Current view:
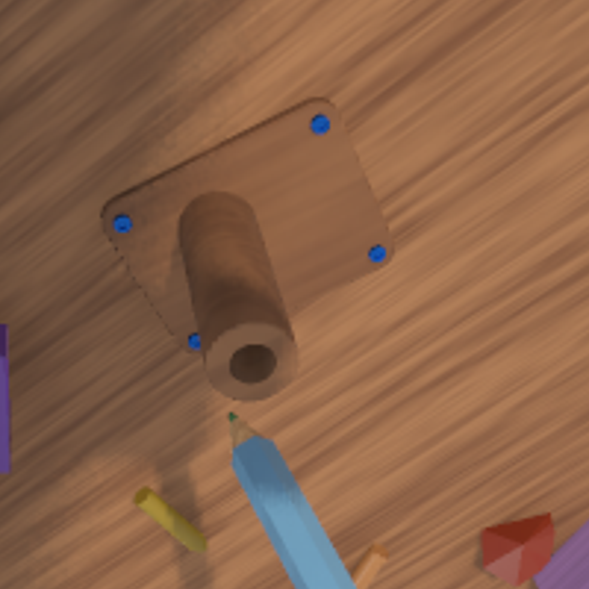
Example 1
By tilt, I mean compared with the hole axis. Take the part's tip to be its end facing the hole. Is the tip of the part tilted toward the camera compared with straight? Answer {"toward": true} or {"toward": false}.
{"toward": true}

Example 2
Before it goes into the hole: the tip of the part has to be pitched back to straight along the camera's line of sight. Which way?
Away from the lens

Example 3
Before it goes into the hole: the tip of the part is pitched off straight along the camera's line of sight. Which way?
Toward the lens

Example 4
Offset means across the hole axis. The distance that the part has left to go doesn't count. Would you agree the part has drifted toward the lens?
No

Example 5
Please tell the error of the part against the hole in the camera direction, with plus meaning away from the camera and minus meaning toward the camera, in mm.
+2 mm

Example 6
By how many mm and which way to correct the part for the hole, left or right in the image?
7 mm right

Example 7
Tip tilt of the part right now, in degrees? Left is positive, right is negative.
+11.7°

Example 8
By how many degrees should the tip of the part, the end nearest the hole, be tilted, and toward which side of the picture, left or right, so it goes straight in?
11.7° to the right
